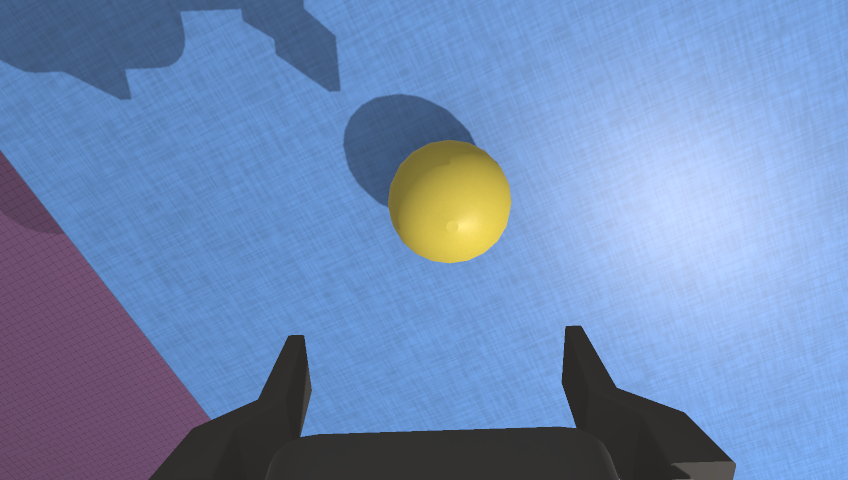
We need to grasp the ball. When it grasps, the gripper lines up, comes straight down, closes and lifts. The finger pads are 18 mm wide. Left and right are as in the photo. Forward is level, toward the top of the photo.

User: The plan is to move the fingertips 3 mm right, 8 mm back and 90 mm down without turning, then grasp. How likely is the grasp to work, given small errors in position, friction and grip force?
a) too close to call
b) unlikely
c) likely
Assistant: a

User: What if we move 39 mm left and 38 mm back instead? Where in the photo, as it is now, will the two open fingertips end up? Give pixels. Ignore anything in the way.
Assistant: (183, 472) and (416, 465)
